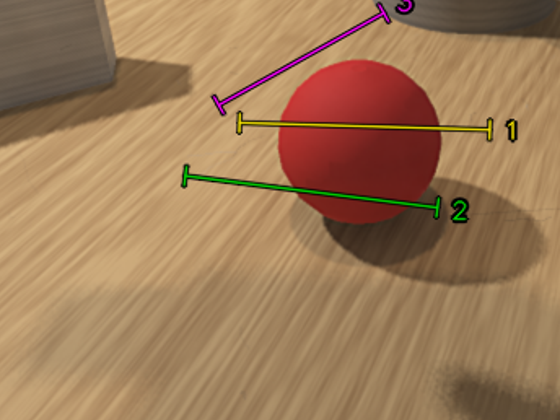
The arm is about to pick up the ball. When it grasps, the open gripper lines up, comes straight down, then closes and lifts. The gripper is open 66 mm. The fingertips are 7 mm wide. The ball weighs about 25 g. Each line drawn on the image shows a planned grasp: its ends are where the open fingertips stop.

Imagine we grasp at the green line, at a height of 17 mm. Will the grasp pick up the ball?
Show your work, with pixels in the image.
Open fingertips: [185, 175] and [437, 207]
Way in: clear.
The fingers overlap it by 20 mm from their tips.
They only catch its edge, so the first finger pushes it aside.
Answer: No.
